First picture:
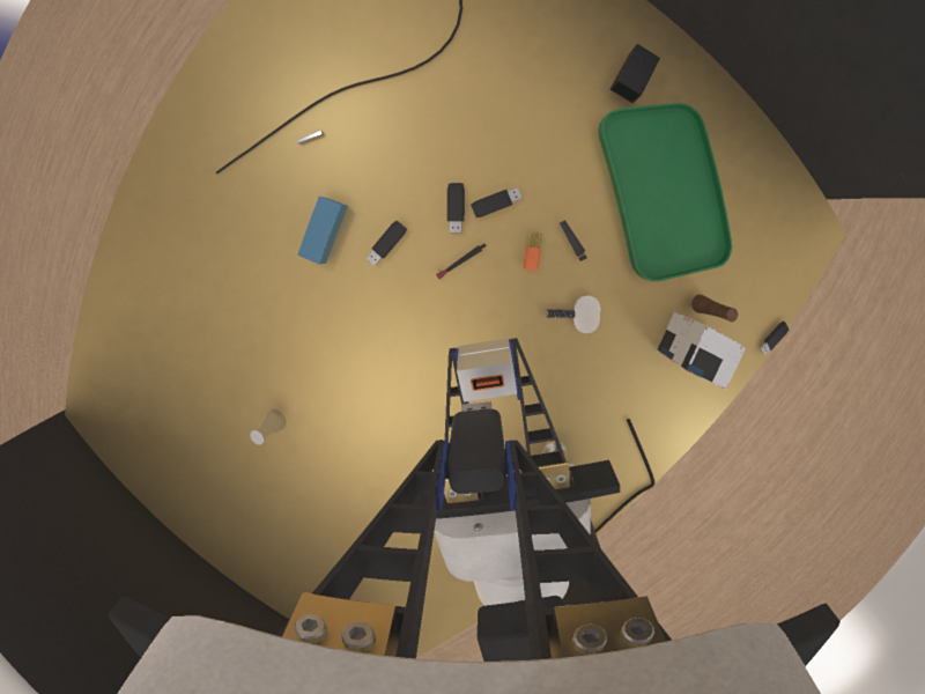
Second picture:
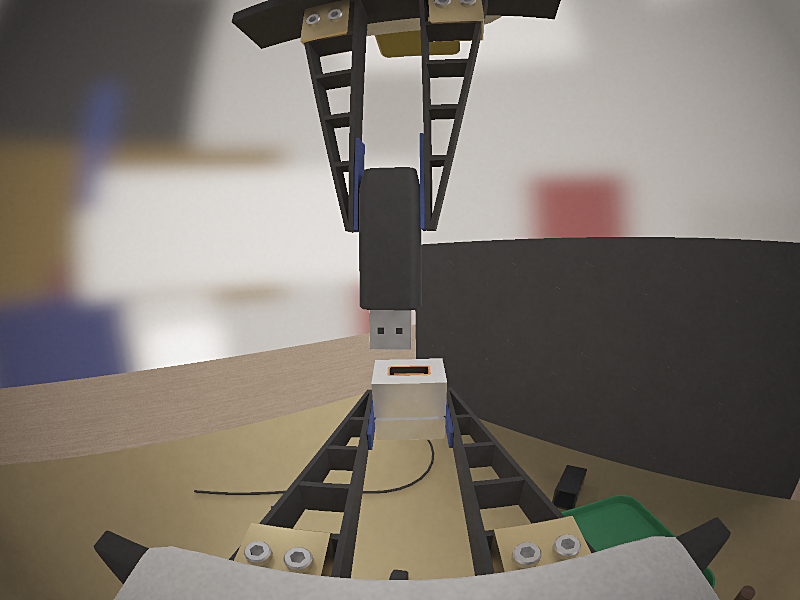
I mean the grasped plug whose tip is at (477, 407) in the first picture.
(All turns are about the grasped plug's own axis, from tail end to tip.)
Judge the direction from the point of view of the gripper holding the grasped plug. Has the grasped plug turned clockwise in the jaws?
No
